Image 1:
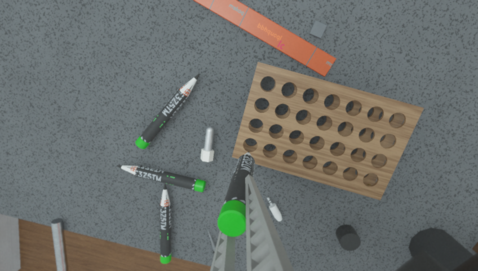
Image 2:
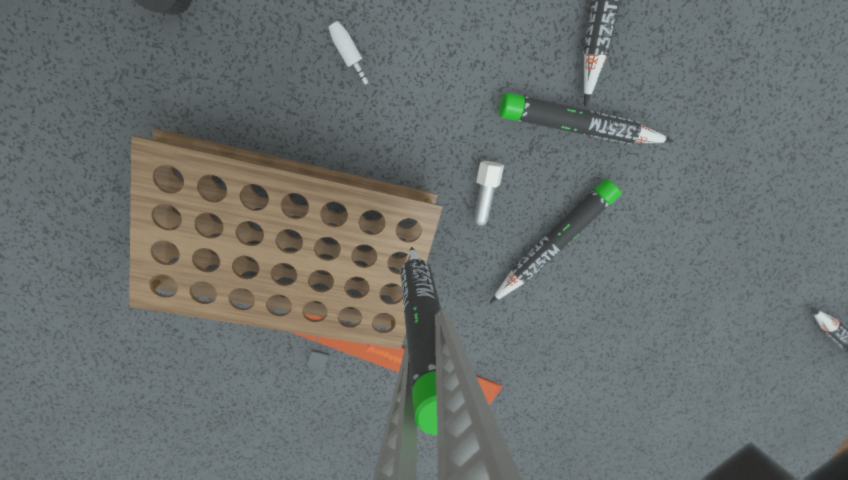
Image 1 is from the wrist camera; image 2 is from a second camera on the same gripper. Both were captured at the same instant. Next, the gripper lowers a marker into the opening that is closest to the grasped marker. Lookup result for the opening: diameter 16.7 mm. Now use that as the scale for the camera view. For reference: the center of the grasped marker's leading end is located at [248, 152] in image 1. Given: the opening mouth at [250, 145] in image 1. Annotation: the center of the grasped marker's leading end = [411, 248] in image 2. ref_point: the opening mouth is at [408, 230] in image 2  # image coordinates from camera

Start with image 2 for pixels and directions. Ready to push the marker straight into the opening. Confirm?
Yes. It's lined up and straight, so push it straight in.
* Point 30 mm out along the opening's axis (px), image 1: [248, 153]
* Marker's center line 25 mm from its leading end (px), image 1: [246, 160]
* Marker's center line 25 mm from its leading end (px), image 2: [415, 267]
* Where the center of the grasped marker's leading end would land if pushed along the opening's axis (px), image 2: [408, 230]
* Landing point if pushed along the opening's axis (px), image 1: [250, 145]
